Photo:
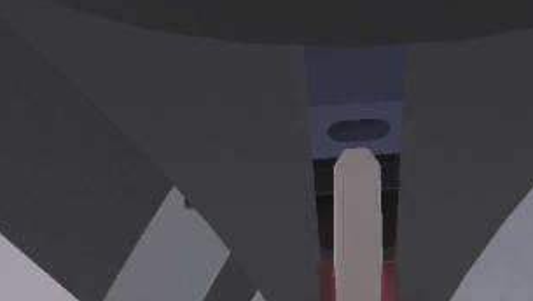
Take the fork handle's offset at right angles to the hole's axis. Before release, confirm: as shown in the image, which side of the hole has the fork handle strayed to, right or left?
Left
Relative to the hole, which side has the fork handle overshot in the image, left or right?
Left
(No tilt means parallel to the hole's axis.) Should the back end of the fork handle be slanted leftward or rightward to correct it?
It should be slanted rightward.
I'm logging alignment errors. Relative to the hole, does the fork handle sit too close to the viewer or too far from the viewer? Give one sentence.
It sits too close to the viewer.
